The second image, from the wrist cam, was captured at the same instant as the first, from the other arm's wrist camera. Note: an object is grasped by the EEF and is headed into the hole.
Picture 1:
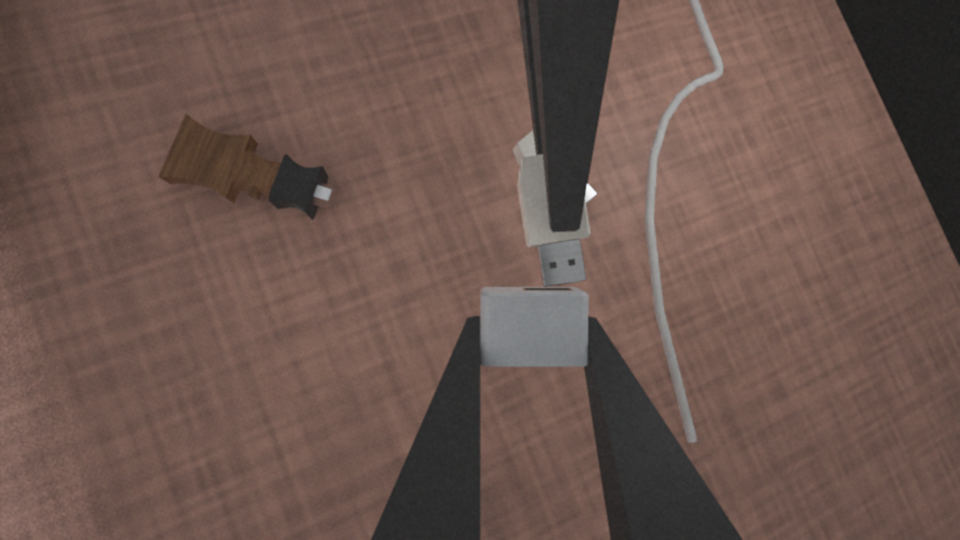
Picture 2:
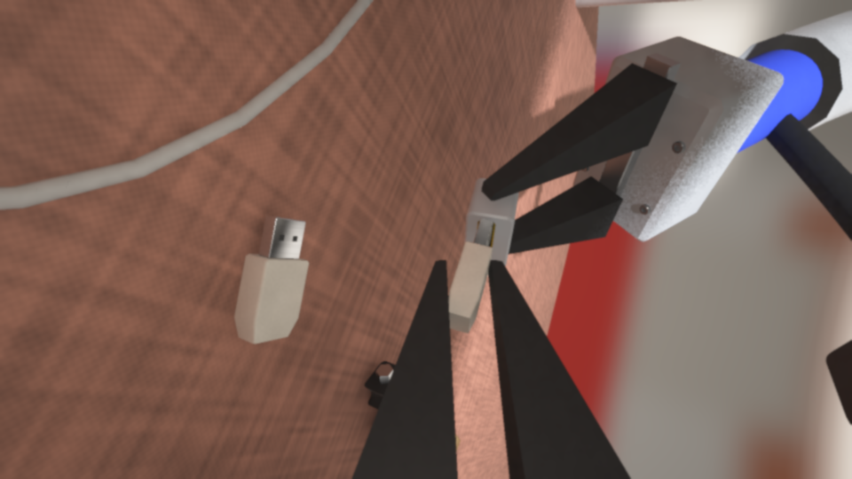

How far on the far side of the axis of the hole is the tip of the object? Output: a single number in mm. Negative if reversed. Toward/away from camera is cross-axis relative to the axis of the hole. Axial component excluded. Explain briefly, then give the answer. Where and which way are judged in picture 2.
Picture 2: tip at [485, 229], hole at [485, 234]
Picture 1: tip at [564, 283], hole at [547, 289]
Let g be the gap along the axis, d the offset away from picture 2's camera, and s the offset to the right in picture 2
s ≈ -0.3 mm
In picture 2 it looks -2.0 mm out along the axis: 0.73 g + 0.68 d = -2.0
In picture 1 it looks 4.7 mm across the axis (right is positive): -1.0 d + 0.09 s = 4.7
Solving: g = 1.7 mm, d = -4.7 mm
=> -4.7

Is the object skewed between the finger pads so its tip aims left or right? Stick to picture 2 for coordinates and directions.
right

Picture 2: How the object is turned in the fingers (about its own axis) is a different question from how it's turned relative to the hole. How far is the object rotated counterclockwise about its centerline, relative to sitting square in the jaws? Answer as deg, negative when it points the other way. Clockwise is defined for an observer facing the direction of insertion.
3

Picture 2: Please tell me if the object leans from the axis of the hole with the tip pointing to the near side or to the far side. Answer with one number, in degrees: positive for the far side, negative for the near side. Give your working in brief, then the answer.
Tip at [485, 229]
30 mm back along its center line: [463, 304]
If it were straight, that would be at [470, 298]
The difference has a component of 8.2 px to the far side
At about 1.75 px/mm, that's 8.2 / 1.75 = 4.7 mm
Its rear end leans asin(4.7 / 30) = 9° that way, so its tip points to the near side
=> -9

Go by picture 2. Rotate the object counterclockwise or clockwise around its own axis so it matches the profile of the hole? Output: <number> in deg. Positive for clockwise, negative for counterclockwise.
-2

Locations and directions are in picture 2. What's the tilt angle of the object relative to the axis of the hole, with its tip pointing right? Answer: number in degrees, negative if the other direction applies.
3

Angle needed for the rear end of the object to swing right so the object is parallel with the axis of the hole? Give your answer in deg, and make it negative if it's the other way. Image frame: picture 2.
3
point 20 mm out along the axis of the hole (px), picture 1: [548, 218]
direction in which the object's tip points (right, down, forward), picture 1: [0.15, 0.99, 0.00]
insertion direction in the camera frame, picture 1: [0.00, 1.00, 0.06]
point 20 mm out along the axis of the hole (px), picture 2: [476, 277]
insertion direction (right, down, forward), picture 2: [0.25, -0.73, 0.64]
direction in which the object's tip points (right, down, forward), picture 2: [0.31, -0.81, 0.50]
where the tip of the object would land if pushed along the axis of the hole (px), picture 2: [486, 225]
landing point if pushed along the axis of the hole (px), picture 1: [564, 289]
